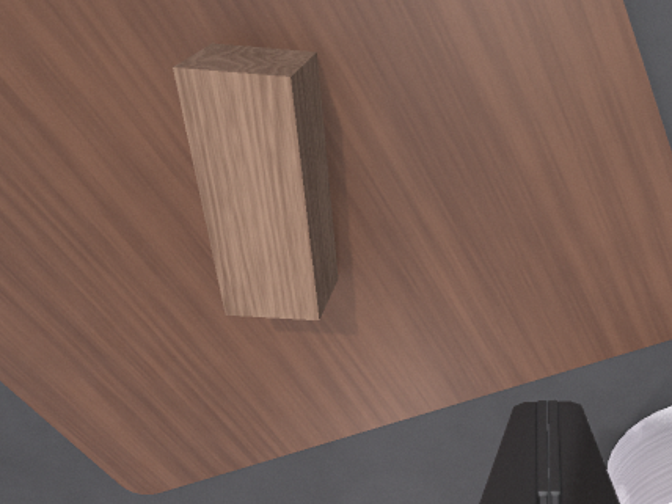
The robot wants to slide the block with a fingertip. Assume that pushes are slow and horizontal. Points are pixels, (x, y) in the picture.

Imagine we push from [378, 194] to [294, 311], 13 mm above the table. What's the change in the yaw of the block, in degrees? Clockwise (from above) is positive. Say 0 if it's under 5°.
18

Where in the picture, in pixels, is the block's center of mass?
[268, 190]

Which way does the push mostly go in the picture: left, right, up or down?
down
